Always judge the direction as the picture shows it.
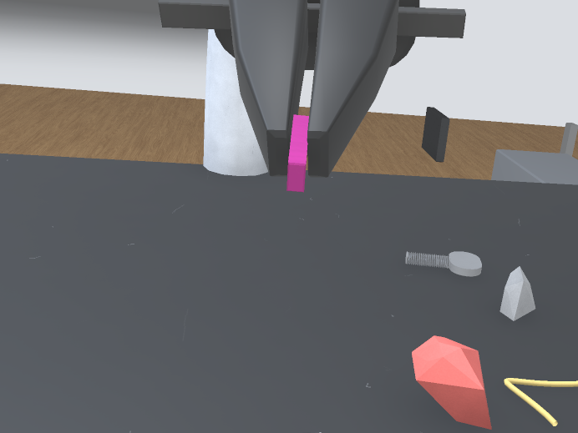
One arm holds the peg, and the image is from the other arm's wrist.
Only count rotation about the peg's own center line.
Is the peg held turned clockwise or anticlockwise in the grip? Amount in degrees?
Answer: clockwise, 4.8 degrees
